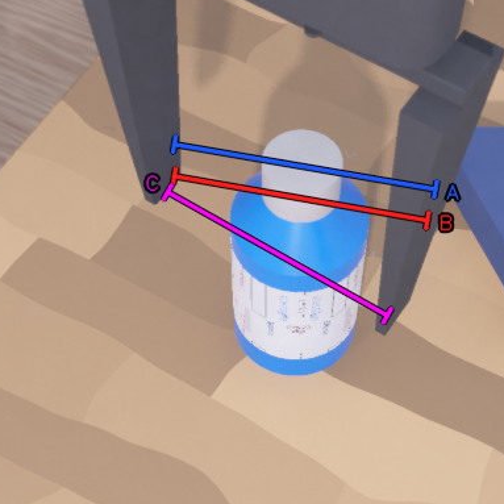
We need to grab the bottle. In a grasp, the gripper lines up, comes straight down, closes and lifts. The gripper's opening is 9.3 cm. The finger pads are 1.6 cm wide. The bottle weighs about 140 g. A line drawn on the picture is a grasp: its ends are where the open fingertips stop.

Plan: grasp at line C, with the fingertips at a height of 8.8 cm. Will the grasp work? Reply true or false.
false
